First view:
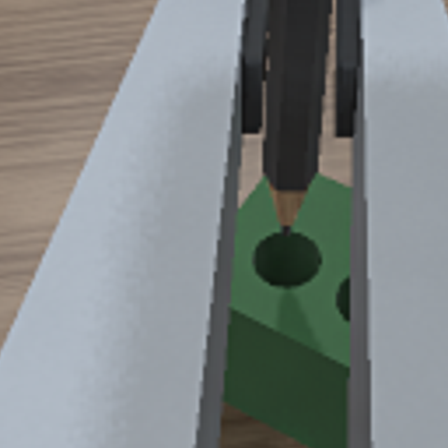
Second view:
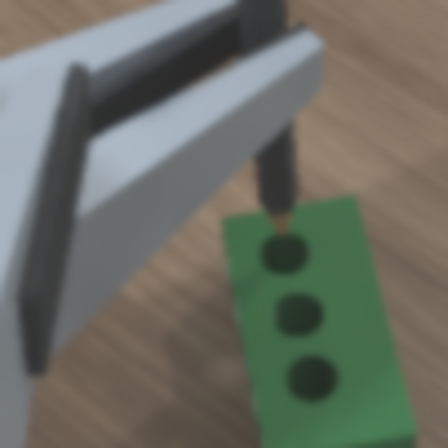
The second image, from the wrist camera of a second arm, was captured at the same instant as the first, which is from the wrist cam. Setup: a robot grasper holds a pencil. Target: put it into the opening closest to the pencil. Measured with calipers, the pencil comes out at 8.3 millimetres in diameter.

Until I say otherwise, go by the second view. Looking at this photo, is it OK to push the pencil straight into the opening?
Yes. It's lined up and straight, so guide it straight in.

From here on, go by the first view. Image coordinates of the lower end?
(285, 234)

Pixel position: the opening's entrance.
(287, 259)

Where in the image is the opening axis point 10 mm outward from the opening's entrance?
(288, 216)

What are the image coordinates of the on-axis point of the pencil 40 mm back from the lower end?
(298, 48)

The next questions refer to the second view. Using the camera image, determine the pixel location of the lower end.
(282, 237)

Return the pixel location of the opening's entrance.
(284, 253)

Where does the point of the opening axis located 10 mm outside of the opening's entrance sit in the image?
(282, 227)

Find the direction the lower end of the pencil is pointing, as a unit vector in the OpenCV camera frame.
[0.00, 0.60, 0.80]

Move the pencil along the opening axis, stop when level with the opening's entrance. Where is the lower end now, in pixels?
(283, 252)

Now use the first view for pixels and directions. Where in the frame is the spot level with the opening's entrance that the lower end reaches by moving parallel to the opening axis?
(284, 259)
